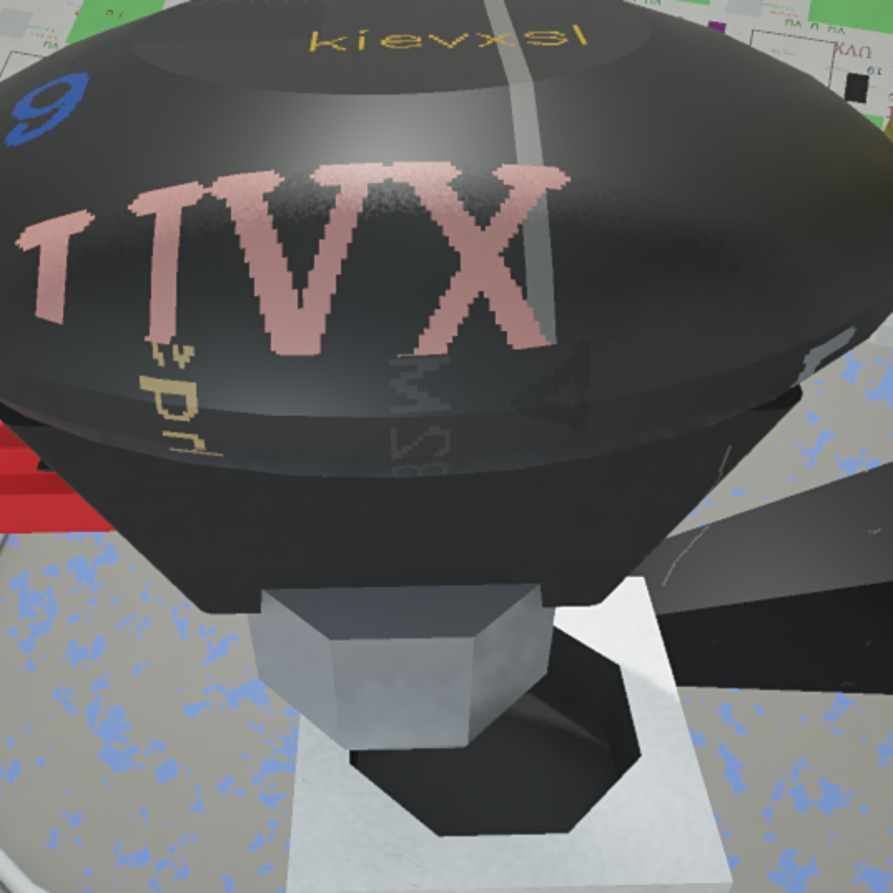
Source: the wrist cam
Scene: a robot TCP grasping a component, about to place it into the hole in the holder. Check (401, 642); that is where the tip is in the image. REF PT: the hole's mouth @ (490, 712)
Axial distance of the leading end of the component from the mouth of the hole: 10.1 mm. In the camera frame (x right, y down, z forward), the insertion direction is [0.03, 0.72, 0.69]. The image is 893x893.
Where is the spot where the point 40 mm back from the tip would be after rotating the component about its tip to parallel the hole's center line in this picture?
(384, 163)

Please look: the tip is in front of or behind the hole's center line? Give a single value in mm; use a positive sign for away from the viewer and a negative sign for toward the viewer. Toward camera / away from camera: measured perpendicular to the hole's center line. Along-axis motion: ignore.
-0.7

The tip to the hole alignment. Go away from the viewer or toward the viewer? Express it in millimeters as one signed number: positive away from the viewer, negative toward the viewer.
0.7

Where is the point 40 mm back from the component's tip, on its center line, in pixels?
(392, 166)

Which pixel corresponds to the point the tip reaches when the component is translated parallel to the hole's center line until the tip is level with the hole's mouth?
(404, 716)

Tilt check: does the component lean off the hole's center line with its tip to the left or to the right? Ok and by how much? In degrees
Left, 1°

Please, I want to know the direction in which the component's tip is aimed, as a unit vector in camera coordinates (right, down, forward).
[0.02, 0.71, 0.70]

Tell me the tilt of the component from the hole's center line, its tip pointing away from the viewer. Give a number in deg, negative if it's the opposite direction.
1
